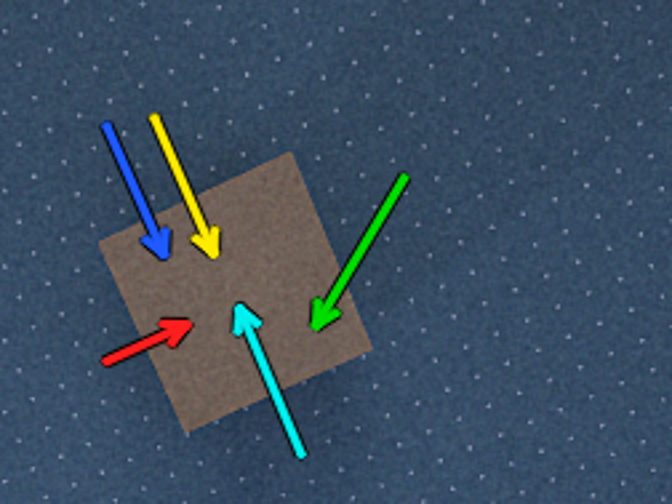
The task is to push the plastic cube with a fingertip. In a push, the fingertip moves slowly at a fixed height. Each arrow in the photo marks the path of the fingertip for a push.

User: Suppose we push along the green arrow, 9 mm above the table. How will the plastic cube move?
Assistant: It slides, and turns clockwise by about 45° (seen from above).
